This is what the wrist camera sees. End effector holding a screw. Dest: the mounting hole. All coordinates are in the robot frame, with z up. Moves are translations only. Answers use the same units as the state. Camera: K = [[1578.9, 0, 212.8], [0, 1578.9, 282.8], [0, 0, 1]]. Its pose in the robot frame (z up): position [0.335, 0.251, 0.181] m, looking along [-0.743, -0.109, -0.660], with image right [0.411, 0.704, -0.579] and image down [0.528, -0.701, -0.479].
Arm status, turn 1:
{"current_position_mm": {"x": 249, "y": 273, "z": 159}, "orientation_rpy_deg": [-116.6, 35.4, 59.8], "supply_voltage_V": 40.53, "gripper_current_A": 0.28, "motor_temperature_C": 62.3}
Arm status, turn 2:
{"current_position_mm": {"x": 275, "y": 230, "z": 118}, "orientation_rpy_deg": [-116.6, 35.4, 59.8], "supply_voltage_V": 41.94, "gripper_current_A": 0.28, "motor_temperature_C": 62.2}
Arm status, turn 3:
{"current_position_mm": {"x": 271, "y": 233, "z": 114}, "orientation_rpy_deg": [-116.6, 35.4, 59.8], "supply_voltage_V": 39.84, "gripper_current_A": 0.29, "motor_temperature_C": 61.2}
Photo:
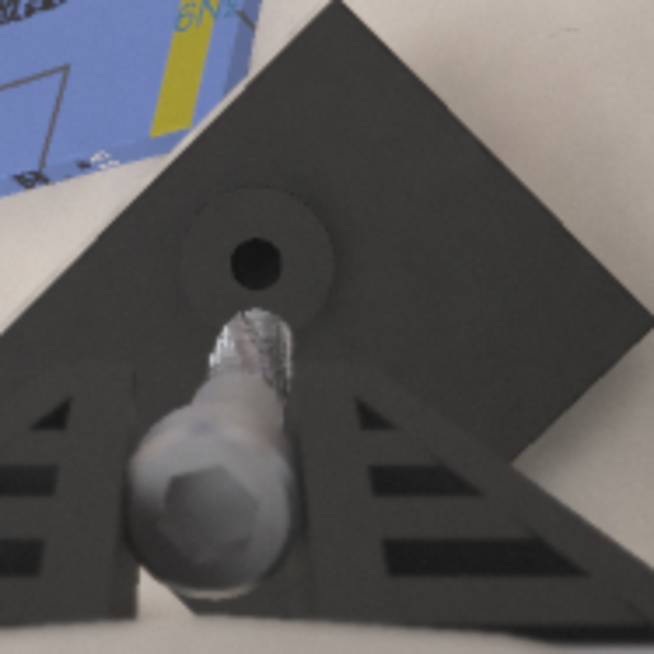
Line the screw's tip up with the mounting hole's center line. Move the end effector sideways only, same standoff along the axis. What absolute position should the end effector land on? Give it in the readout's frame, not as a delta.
{"x": 272, "y": 232, "z": 113}
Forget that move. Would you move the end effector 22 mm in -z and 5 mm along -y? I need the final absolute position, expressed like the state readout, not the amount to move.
{"x": 271, "y": 228, "z": 92}
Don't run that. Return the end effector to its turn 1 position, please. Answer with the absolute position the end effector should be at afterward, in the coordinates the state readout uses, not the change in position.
{"x": 249, "y": 273, "z": 159}
